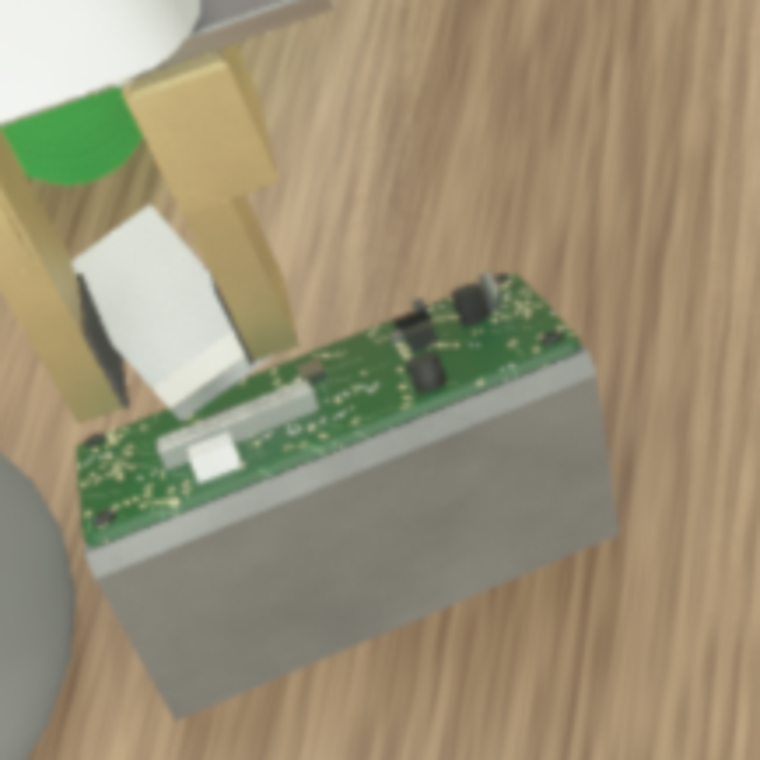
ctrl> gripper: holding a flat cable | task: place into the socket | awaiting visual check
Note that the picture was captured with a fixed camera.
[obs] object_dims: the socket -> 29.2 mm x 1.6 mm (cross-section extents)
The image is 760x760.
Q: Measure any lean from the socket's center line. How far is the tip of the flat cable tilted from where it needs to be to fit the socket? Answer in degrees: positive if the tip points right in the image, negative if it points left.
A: +20°
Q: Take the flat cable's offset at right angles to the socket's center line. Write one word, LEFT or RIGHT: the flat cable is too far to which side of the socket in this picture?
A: RIGHT
